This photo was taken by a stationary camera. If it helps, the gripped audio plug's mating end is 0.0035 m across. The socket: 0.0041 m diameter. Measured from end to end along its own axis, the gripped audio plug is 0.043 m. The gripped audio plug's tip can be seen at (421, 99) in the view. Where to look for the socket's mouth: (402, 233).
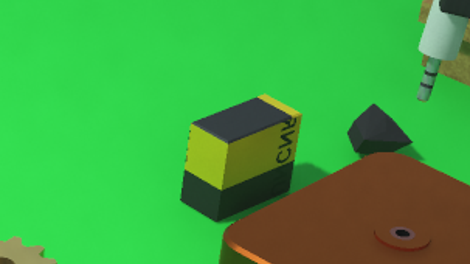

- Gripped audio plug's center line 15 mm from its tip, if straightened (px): (431, 51)
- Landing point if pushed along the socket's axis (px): (394, 236)
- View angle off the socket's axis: 59 degrees
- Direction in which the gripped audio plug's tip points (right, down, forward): [-0.17, 0.89, 0.43]
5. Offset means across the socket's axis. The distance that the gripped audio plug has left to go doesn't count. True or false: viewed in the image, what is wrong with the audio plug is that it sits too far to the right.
False
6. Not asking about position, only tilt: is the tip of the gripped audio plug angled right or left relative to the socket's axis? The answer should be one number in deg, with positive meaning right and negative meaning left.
-6
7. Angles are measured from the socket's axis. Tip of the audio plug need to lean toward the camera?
No
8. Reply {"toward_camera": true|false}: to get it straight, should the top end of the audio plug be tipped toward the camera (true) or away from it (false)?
{"toward_camera": true}
